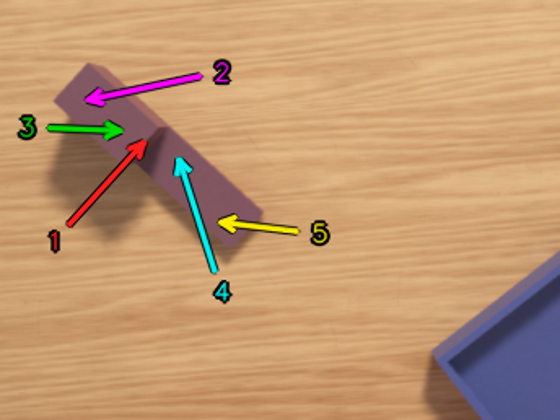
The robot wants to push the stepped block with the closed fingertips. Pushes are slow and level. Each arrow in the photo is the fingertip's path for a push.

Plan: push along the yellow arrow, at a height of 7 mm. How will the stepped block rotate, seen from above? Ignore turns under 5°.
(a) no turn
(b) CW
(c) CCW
b
